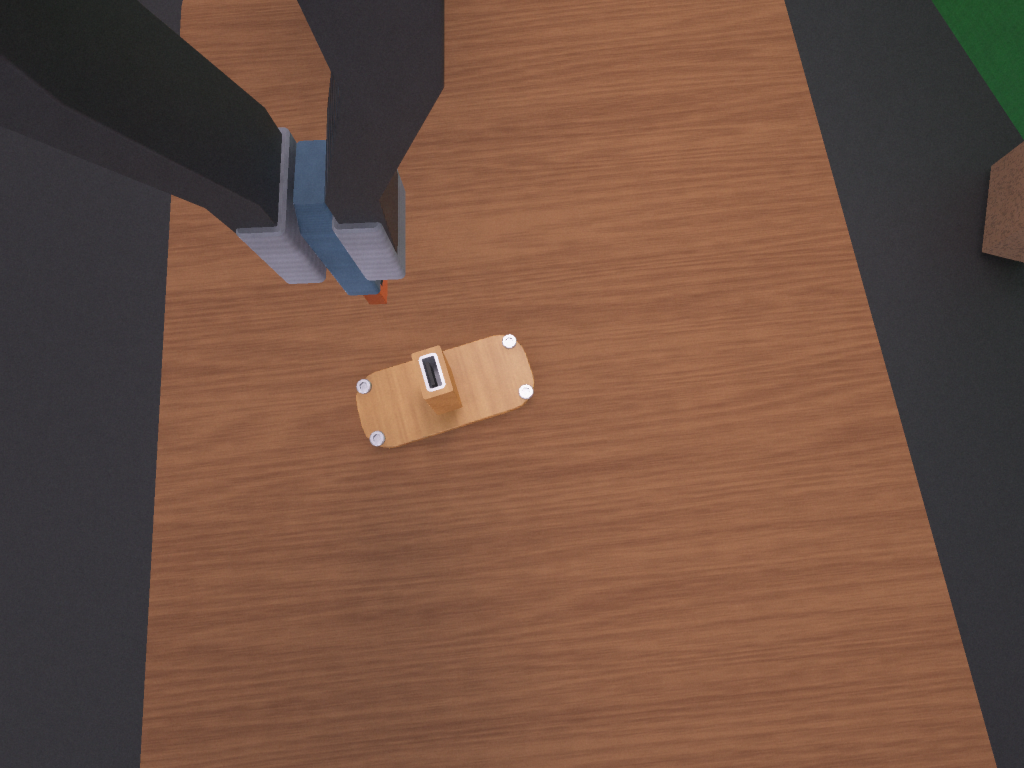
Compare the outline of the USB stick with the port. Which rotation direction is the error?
Clockwise
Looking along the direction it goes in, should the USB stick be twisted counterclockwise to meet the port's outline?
Yes.
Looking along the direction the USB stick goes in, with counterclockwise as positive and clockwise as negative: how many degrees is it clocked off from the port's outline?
-15°
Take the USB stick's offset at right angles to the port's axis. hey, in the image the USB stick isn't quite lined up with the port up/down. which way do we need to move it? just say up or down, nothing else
down
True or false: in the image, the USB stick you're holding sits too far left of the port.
True
